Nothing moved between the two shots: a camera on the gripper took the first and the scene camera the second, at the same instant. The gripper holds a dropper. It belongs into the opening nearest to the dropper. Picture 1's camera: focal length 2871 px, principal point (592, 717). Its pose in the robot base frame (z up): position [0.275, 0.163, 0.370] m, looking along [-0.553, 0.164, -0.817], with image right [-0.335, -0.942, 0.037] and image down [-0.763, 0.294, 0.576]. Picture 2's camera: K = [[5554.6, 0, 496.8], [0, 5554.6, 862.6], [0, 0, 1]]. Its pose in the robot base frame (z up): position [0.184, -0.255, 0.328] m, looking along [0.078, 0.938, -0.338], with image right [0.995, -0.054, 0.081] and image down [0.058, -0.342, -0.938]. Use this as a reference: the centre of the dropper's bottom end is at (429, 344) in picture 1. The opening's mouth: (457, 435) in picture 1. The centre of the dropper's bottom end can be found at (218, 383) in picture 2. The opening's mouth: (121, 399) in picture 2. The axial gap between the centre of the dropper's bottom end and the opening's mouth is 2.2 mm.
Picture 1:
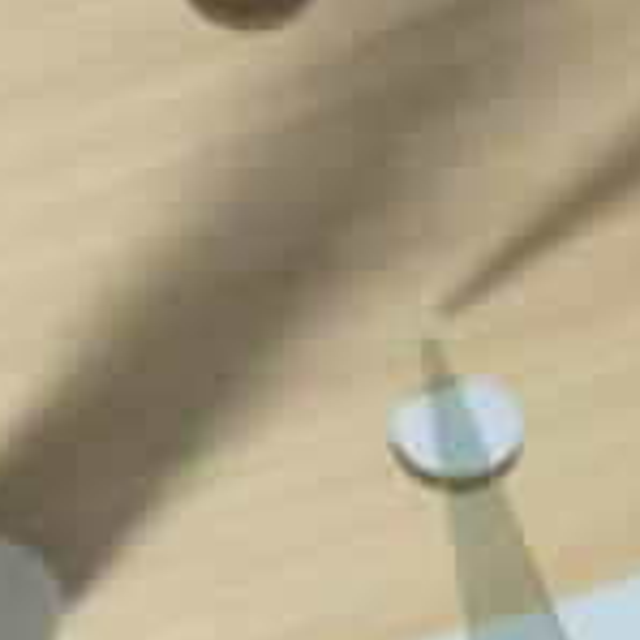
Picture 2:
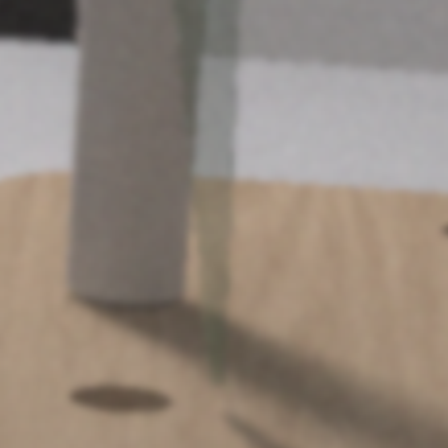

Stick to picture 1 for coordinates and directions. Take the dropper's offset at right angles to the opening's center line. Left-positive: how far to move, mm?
-2 mm
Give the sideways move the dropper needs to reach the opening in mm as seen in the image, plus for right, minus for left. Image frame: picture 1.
+2 mm
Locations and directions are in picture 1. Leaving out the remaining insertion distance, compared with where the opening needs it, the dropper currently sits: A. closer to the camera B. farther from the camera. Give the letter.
A
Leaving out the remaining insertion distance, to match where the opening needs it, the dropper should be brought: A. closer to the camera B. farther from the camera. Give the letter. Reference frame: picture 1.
B
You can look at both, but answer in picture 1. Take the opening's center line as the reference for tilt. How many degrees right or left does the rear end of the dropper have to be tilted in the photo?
9° left.
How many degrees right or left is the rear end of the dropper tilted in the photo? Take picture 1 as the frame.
9° right.
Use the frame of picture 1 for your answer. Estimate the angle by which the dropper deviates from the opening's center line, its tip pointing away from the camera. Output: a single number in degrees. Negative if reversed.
-2
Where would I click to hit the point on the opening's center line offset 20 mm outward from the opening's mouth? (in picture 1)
(456, 599)
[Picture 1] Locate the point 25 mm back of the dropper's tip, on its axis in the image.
(493, 563)
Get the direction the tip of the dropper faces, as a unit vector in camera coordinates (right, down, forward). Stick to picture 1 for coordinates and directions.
[-0.19, -0.60, 0.78]
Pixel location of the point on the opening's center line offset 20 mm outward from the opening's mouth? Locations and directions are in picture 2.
(135, 165)
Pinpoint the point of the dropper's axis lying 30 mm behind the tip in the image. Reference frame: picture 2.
(208, 41)
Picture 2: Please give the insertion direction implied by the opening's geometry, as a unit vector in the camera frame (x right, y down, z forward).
[-0.08, 0.94, 0.34]
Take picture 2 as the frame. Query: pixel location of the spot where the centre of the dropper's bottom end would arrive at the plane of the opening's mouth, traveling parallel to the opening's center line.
(216, 408)
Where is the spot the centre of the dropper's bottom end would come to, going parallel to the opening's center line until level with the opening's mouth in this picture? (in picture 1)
(429, 328)
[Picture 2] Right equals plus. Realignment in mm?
-8 mm
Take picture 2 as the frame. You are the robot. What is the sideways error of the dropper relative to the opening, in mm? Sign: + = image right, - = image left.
+8 mm
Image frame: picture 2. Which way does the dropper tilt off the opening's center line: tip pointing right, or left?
Right
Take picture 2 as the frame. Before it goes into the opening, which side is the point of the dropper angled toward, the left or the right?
It's angled toward the right.
